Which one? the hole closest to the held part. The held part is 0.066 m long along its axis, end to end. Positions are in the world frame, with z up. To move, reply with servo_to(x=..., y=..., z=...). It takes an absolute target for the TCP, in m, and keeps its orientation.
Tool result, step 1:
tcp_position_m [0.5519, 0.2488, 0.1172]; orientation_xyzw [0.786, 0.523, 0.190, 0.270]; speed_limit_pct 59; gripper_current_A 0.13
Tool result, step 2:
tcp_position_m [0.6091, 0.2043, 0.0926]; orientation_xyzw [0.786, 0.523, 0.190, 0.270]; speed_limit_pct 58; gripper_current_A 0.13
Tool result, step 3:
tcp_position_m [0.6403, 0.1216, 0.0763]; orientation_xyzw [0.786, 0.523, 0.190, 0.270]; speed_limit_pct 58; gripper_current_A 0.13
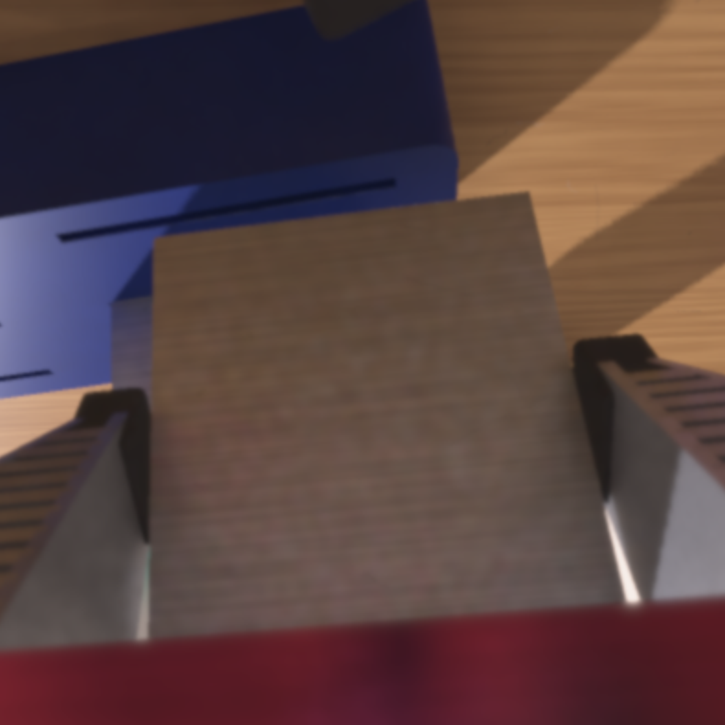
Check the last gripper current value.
0.13 A

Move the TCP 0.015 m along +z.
servo_to(x=0.6403, y=0.1216, z=0.0913)
